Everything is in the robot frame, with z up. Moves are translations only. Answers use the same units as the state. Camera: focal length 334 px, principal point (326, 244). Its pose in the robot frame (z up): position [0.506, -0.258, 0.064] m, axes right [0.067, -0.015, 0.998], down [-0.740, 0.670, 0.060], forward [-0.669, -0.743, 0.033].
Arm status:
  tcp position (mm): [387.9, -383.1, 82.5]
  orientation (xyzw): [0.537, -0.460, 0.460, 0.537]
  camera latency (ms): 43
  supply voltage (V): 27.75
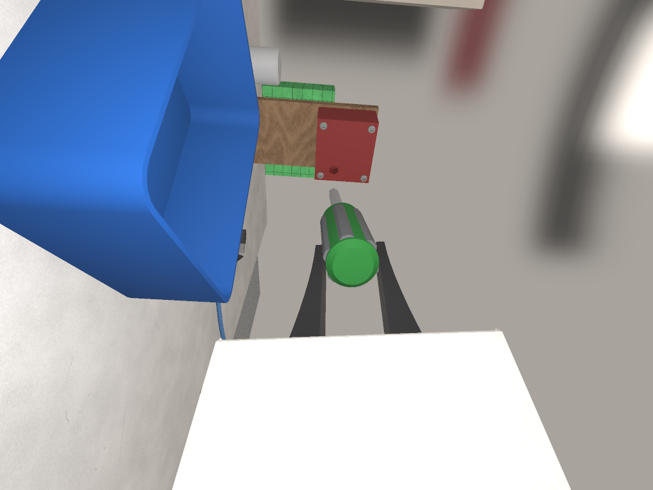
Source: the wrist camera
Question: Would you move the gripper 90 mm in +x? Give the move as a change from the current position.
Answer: [90.0, 0.0, 0.0]
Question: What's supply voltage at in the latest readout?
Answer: 27.75 V
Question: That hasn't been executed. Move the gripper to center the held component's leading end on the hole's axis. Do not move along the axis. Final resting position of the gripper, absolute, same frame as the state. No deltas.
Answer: [386.1, -383.1, 82.7]
